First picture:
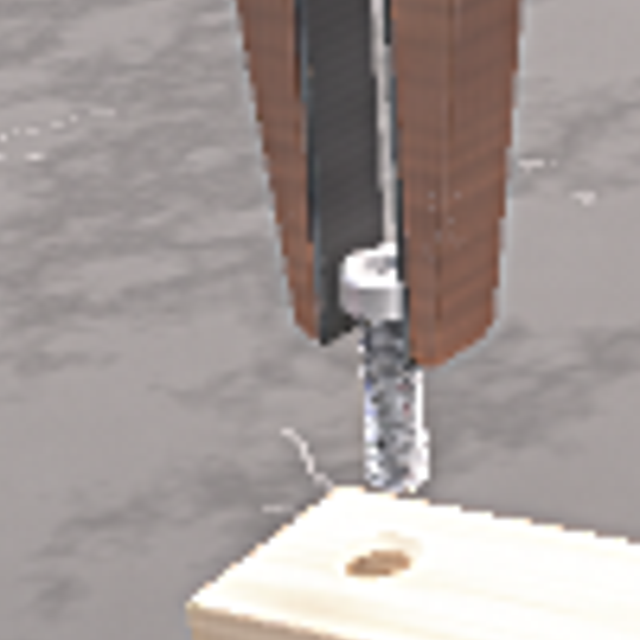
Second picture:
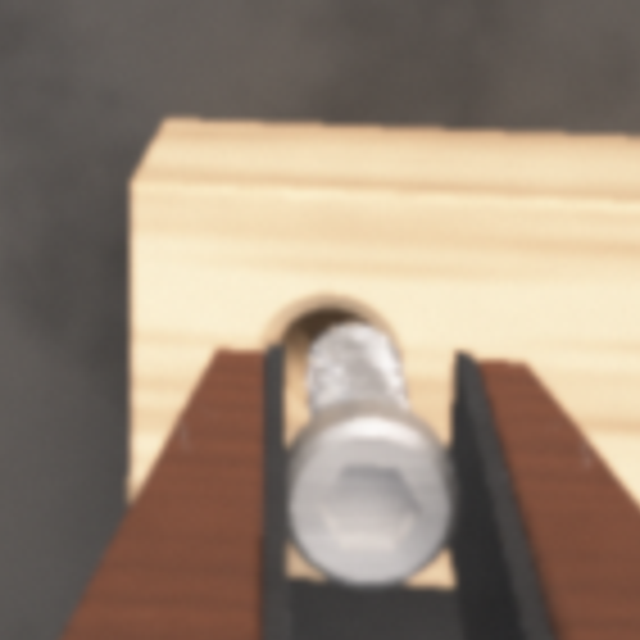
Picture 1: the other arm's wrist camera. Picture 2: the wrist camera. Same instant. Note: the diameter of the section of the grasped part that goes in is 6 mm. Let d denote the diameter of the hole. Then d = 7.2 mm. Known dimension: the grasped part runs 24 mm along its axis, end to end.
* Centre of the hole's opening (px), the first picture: [377, 554]
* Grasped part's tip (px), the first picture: [397, 478]
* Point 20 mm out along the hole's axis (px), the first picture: [349, 377]
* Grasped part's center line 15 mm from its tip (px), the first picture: [390, 343]
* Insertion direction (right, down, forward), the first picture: [0.14, 0.89, 0.43]
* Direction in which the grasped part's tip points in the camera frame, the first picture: [0.05, 0.89, 0.45]
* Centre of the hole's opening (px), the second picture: [329, 365]
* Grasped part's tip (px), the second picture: [354, 368]
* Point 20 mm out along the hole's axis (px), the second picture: [307, 482]
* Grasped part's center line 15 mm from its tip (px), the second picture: [363, 452]
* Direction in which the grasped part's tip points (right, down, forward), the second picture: [0.10, -0.24, 0.97]
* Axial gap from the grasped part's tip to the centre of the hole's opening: 7.9 mm
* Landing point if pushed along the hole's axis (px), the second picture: [360, 328]
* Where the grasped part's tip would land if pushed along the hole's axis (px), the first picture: [408, 546]

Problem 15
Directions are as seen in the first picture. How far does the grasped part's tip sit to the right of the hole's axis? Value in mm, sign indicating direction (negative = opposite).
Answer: 3.2

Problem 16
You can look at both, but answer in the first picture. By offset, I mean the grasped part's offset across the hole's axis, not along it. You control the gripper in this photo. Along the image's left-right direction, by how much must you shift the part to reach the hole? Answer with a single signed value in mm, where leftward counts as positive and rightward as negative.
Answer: +3.2 mm

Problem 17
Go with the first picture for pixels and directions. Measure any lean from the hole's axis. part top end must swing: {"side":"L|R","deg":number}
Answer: {"side":"L","deg":5}

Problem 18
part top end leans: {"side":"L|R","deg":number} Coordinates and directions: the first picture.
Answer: {"side":"R","deg":5}

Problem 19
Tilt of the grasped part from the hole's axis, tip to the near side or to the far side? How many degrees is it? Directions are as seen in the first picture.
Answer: 1° to the far side

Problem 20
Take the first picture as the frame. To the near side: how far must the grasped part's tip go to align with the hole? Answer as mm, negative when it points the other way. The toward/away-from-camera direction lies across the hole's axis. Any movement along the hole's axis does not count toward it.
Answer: 0.8
